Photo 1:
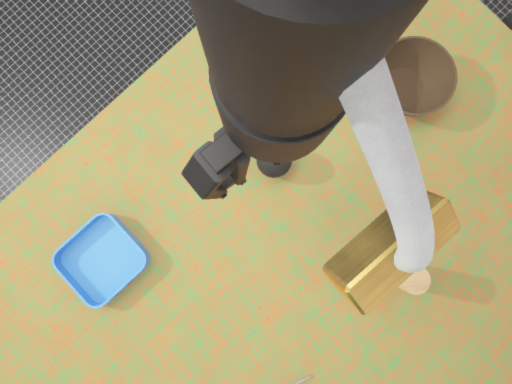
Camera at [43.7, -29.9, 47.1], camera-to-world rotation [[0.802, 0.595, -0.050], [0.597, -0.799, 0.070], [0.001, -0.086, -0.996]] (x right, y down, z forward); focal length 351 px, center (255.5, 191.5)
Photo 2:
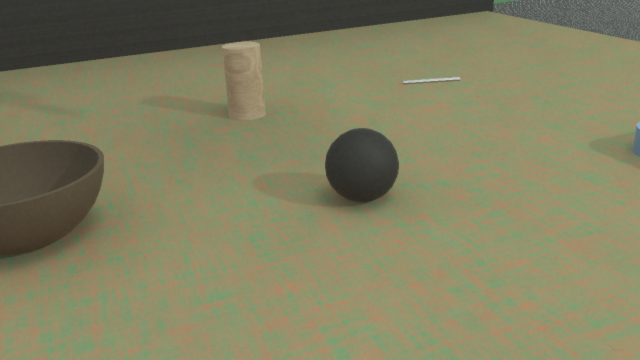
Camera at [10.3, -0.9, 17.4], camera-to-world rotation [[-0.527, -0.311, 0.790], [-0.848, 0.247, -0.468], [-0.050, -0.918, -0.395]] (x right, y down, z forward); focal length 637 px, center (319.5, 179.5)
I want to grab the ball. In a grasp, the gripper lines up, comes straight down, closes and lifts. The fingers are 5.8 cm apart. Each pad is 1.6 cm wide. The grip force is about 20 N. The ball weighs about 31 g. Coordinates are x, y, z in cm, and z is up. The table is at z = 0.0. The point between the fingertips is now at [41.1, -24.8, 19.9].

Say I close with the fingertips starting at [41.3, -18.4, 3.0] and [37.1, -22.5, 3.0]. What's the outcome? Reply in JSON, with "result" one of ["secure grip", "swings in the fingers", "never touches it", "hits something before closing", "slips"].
{"result": "slips"}
